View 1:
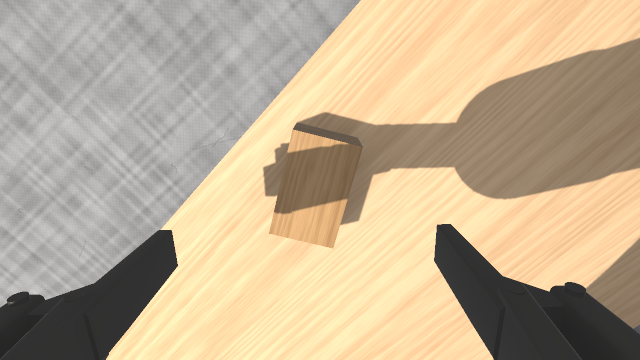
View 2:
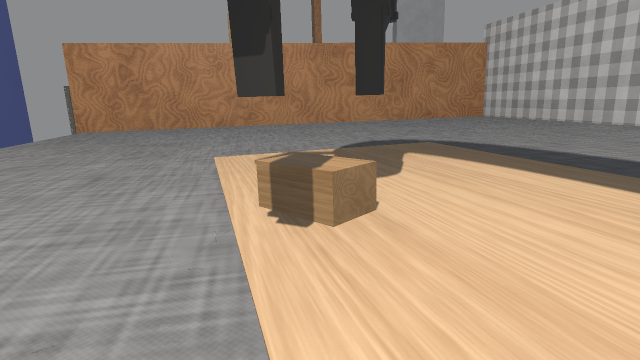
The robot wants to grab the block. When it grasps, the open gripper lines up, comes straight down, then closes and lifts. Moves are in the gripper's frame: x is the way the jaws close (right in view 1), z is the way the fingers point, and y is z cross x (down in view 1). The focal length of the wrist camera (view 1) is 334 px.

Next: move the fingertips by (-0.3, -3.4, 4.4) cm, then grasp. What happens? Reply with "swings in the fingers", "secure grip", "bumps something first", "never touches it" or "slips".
secure grip

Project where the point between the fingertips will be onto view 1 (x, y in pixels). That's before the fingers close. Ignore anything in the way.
(300, 144)
